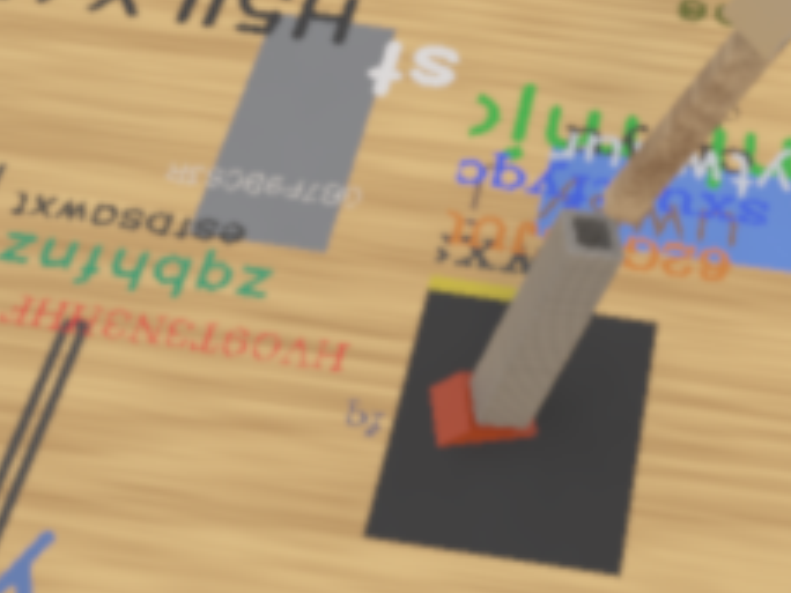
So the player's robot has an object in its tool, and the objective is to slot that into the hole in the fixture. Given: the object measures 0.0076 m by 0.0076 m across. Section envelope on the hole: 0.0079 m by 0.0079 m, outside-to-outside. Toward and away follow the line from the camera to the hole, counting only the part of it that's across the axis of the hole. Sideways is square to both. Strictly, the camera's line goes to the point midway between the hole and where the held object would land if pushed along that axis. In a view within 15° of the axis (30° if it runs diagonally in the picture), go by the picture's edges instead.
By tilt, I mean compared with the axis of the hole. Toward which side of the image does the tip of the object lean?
Left
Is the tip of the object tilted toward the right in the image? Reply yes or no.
no
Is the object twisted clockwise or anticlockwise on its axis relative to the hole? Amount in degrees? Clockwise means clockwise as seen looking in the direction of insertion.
Can't tell exactly from this view: somewhere between 34 deg clockwise and 3 deg clockwise. I'd look again from closer, or from another side.
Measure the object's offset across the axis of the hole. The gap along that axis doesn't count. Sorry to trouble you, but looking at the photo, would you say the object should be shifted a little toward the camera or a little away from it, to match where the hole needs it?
toward
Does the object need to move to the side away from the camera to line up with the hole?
No
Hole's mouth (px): (593, 232)
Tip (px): (619, 206)
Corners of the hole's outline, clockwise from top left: (572, 215), (608, 219), (614, 249), (578, 244)
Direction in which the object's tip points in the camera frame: [-0.47, 0.60, 0.65]
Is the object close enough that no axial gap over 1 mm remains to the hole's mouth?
No
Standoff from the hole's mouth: 5.6 mm
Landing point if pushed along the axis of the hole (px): (609, 225)
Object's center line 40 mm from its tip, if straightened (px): (697, 67)
